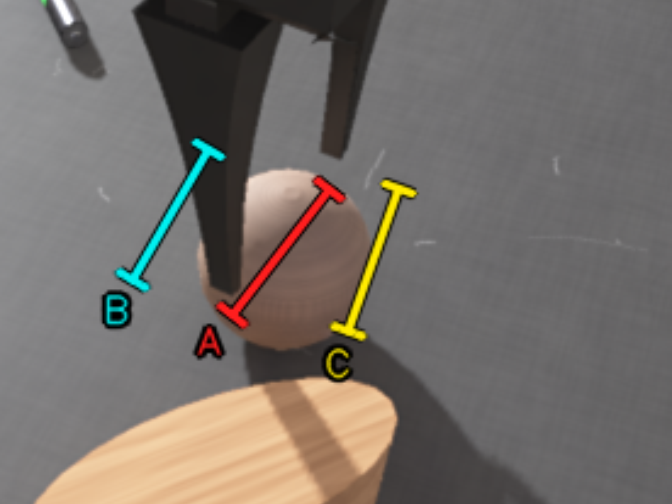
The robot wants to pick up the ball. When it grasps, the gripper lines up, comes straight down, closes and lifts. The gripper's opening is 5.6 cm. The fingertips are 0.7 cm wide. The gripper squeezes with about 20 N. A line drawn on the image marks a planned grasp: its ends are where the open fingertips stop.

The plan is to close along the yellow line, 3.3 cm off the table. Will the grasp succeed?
No
